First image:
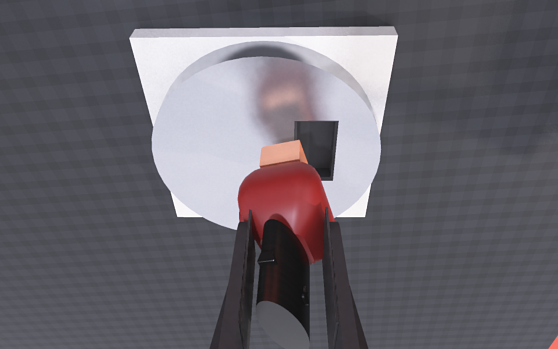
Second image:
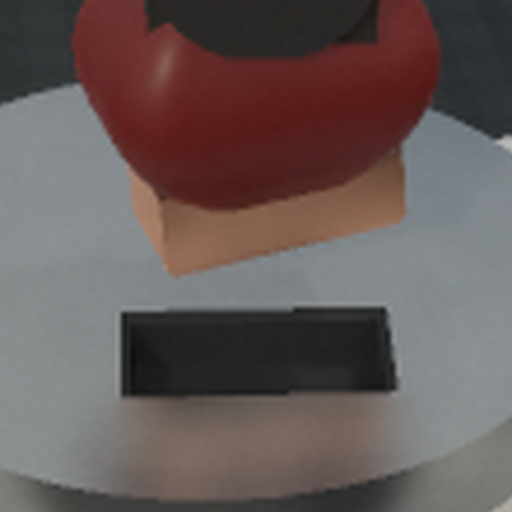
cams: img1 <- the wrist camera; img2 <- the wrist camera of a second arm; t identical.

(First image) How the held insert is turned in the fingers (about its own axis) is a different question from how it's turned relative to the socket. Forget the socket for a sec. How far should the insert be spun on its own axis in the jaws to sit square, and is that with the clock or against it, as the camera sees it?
16 degrees with the clock
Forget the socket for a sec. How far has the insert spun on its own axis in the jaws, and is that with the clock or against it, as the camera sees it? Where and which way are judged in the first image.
16 degrees against the clock
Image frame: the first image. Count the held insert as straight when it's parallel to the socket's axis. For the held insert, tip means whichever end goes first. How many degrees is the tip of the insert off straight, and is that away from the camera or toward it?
5°, toward the camera
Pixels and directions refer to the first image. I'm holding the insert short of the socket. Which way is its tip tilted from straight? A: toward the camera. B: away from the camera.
A
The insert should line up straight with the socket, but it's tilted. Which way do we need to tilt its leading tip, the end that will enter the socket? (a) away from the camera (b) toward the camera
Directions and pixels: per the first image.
a
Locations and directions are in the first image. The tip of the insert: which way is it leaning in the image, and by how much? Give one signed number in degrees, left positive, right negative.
-2°
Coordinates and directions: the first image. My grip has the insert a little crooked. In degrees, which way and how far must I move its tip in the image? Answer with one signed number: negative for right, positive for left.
2°
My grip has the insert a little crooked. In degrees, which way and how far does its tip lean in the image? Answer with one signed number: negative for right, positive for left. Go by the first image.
-2°
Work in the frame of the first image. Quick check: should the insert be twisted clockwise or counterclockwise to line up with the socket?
clockwise
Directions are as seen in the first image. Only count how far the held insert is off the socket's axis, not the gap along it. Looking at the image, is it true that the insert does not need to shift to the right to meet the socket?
No
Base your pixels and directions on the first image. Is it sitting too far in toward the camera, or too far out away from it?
Too far in toward the camera
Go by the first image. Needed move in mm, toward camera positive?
-1.9 mm
